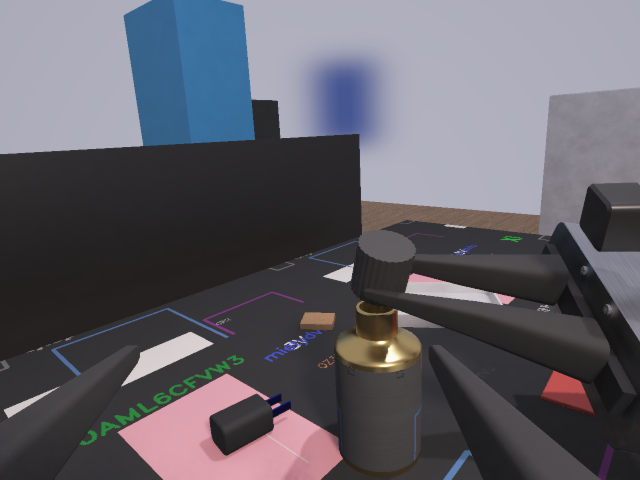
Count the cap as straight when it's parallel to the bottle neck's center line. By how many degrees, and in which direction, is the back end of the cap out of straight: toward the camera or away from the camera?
17.9°, toward the camera
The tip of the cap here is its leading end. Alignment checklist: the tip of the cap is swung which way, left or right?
left
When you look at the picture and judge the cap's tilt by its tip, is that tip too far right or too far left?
The tip is too far left.
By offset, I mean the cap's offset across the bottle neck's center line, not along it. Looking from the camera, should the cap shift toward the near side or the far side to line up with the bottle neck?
Far side
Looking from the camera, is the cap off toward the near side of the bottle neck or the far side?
Near side
